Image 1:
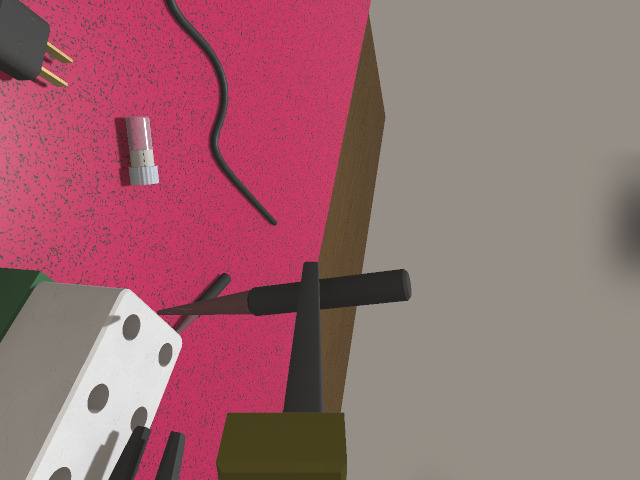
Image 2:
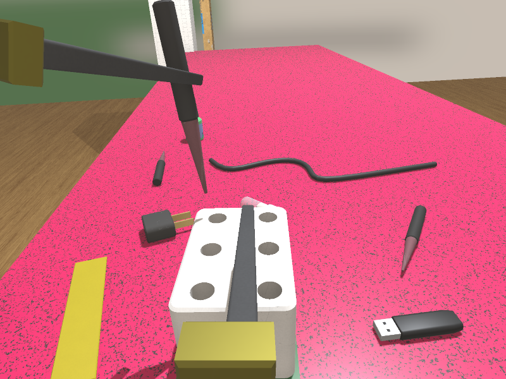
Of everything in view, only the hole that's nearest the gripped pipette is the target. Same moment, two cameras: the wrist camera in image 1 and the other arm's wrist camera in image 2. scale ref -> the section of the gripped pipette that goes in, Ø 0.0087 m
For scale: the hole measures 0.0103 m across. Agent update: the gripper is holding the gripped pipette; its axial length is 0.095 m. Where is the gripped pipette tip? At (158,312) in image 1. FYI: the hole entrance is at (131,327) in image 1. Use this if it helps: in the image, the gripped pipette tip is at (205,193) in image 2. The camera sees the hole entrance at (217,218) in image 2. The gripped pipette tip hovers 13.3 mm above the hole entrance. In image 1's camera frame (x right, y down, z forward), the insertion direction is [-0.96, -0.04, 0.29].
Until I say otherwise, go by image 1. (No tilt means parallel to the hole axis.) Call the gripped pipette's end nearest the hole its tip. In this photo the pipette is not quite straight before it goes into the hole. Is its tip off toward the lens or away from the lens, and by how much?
Away from the lens, 4°
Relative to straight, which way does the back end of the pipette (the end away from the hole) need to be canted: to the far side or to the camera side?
Far side
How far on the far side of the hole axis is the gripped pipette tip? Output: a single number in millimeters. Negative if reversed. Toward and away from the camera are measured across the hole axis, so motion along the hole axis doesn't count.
-3
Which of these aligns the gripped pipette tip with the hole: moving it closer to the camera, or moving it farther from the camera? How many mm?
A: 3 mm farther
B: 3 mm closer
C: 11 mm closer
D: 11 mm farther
A
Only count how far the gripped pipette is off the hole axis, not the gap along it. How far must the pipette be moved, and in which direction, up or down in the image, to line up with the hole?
7 mm down
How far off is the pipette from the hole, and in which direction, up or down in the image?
7 mm up
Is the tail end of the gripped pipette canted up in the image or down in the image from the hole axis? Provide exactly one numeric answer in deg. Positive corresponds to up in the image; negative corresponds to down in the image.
10
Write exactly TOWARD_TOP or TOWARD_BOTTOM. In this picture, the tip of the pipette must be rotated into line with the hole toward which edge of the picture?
TOWARD_TOP
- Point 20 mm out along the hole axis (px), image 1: (175,332)
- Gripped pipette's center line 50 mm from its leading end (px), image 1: (278,299)
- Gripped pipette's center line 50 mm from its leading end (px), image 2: (184,100)
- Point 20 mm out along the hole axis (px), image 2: (214,185)
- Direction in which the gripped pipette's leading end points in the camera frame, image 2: [0.16, 0.93, 0.33]
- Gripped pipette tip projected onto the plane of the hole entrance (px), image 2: (208,213)
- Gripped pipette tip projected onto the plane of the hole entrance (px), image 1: (129,309)
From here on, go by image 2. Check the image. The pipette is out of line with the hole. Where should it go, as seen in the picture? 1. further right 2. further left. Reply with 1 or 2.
1
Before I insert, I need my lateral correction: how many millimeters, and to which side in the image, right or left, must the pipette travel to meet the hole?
5 mm, right
